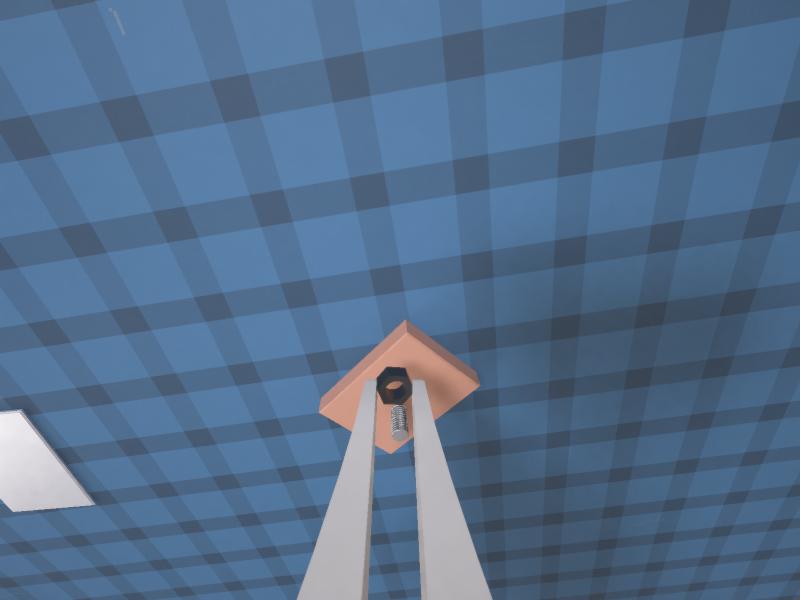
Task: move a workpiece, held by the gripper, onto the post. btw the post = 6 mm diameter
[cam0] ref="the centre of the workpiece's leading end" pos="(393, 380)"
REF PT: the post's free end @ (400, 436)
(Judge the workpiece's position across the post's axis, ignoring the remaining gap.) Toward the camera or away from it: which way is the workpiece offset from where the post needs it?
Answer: Toward

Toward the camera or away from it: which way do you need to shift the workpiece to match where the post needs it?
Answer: Away

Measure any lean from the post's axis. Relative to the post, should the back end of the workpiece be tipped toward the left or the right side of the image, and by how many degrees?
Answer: Toward the left side, 8 degrees

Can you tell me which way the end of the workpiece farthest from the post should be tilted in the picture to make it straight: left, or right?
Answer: Left

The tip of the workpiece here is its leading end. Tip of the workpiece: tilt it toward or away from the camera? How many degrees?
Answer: Toward, 7°
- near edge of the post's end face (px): (399, 429)
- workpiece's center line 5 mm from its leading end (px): (395, 390)
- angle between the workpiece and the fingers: 10 degrees
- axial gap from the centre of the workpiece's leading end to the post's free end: 2.8 mm
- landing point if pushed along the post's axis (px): (393, 374)
